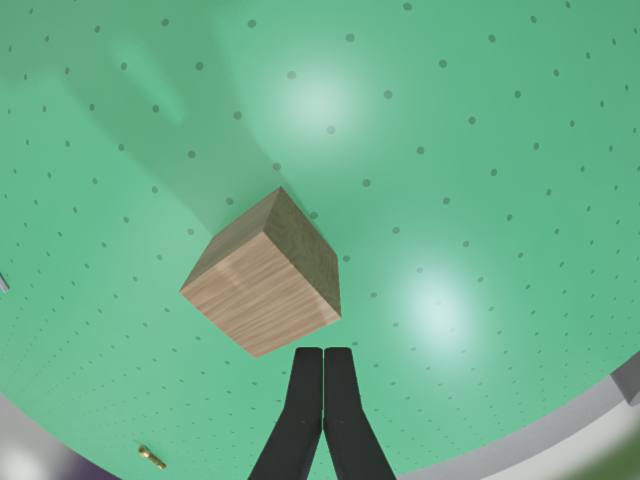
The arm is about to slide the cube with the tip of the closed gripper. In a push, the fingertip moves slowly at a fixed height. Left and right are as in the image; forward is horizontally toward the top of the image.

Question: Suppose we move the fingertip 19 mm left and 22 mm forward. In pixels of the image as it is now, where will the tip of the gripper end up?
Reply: [266, 320]

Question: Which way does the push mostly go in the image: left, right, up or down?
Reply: left

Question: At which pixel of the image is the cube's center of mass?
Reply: [266, 272]

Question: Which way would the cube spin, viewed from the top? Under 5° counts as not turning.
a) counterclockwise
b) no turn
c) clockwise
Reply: c
